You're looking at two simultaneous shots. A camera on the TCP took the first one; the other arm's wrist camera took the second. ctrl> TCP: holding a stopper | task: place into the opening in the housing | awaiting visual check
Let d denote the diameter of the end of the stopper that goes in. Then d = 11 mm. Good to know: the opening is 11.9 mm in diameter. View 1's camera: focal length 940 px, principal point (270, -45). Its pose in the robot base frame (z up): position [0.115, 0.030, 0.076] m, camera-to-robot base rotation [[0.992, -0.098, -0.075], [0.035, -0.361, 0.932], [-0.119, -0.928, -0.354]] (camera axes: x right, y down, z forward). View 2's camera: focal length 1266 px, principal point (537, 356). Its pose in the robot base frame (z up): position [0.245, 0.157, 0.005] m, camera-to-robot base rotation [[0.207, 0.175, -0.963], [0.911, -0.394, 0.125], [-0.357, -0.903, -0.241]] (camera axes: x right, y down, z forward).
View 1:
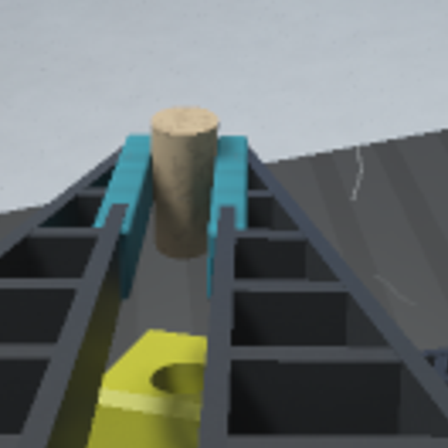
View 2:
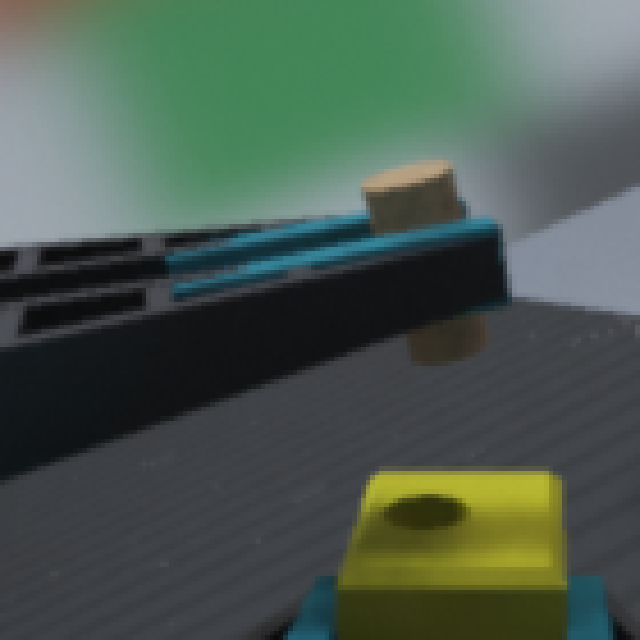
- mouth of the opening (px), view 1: (184, 377)
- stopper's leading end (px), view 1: (184, 243)
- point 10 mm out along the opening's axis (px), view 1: (184, 321)
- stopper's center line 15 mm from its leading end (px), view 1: (184, 166)
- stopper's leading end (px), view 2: (450, 349)
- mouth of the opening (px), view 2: (426, 511)
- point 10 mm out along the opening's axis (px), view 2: (424, 441)
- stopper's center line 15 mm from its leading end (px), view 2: (422, 241)
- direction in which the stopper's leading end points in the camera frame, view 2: [0.21, 0.91, 0.35]
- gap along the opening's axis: 22.4 mm
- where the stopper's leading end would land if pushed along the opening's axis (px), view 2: (453, 506)
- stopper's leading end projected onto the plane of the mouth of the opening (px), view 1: (183, 367)

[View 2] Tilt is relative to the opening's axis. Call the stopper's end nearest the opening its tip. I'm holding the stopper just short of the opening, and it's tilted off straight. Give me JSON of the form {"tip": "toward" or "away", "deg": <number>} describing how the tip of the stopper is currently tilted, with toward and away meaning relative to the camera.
{"tip": "away", "deg": 3}

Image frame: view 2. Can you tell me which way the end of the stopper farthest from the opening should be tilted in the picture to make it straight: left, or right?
Right
